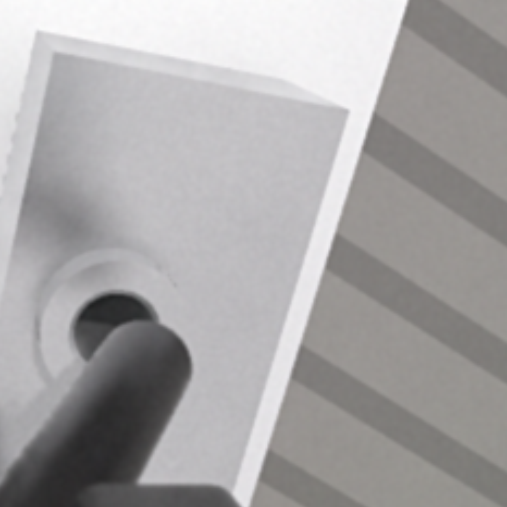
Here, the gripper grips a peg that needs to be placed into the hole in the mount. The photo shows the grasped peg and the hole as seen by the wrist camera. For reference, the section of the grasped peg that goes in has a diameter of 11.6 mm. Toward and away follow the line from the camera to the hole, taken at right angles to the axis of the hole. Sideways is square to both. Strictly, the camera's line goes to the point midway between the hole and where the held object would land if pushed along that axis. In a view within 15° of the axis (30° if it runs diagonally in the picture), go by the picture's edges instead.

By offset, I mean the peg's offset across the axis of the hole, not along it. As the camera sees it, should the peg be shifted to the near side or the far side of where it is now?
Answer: the far side

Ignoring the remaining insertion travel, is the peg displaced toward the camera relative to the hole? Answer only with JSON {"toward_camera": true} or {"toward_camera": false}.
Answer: {"toward_camera": true}

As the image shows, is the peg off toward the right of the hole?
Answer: Yes

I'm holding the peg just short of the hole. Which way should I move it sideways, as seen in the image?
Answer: Left.

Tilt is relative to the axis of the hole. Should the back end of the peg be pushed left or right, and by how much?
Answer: Right, 18.1°

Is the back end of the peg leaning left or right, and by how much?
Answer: Left, 18.1°
